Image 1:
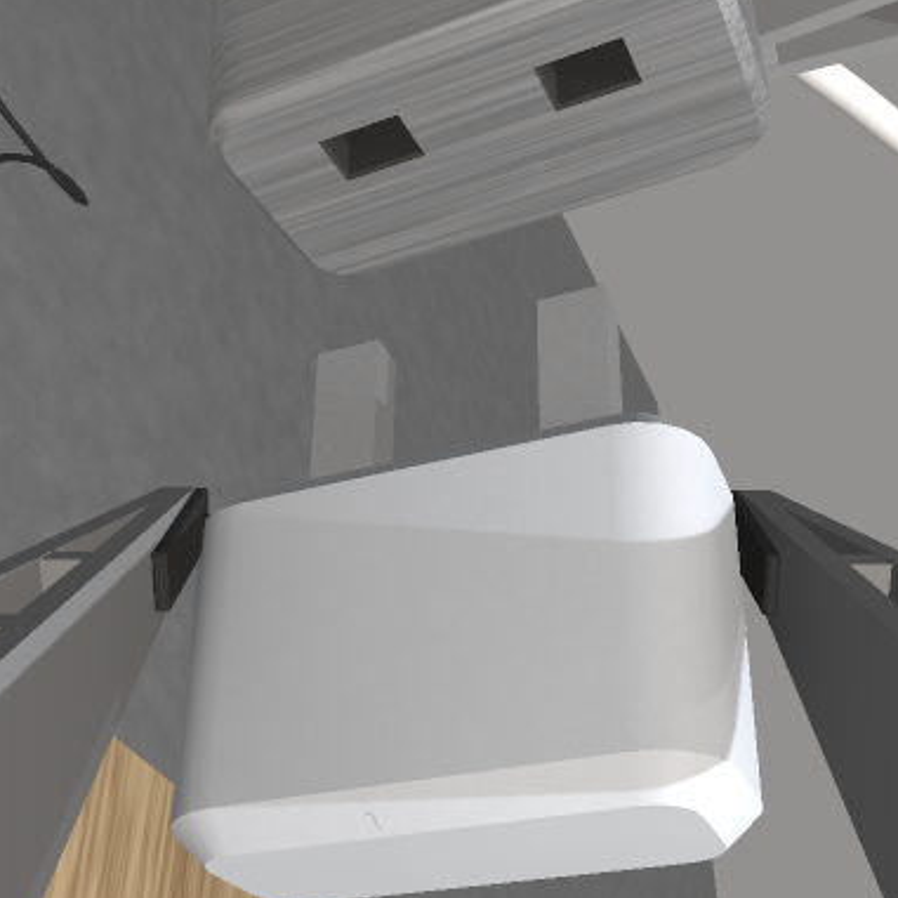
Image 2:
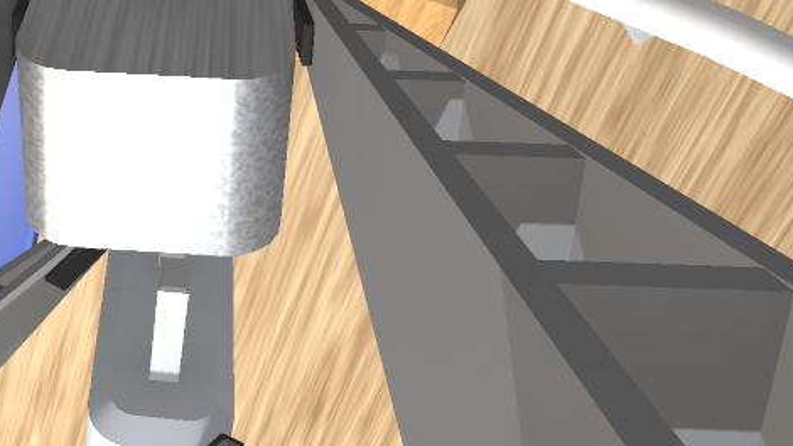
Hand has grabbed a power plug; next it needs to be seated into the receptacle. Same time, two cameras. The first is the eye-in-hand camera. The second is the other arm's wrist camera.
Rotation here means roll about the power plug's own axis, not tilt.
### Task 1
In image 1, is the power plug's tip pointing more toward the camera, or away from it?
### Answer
Away
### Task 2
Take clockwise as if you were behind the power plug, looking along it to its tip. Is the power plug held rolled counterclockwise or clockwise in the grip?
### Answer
Counterclockwise
